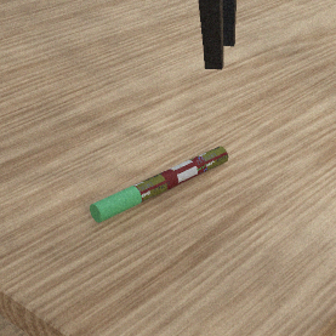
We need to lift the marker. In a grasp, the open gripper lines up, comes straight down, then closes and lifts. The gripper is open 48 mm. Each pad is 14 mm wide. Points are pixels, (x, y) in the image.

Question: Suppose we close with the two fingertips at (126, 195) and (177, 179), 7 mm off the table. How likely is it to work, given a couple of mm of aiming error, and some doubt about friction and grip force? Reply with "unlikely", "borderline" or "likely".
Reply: unlikely
